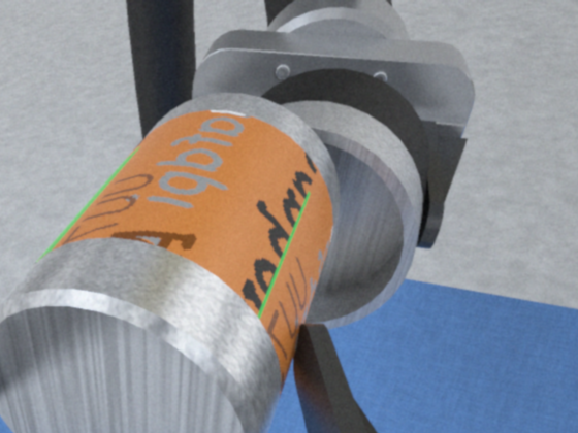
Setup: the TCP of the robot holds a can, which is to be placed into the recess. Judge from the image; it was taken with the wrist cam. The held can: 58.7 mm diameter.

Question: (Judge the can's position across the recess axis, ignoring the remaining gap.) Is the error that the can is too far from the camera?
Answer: No

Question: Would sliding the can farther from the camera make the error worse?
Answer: No

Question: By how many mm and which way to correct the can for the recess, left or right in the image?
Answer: 20.9 mm right

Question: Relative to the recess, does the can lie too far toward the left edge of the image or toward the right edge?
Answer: It lies too far toward the left edge.

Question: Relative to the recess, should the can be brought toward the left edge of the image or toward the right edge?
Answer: It should be brought toward the right edge.
